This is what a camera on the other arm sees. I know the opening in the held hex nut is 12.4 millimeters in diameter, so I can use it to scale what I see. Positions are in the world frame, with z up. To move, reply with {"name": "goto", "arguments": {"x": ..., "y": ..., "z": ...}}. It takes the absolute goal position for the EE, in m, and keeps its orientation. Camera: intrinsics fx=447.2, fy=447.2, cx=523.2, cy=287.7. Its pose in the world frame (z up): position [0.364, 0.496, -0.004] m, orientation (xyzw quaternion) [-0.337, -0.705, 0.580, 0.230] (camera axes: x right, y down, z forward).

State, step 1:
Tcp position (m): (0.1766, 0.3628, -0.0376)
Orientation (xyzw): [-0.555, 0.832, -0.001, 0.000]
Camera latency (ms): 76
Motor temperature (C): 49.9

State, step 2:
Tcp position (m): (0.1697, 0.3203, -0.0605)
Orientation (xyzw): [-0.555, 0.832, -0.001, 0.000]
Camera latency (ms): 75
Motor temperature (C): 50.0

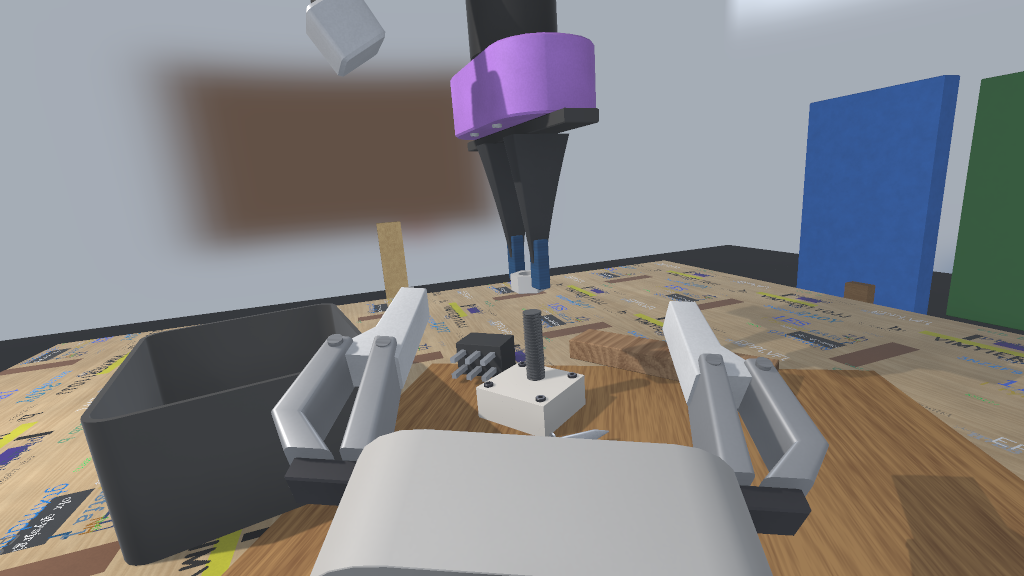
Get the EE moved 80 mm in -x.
{"name": "goto", "arguments": {"x": 0.0897, "y": 0.3203, "z": -0.0605}}
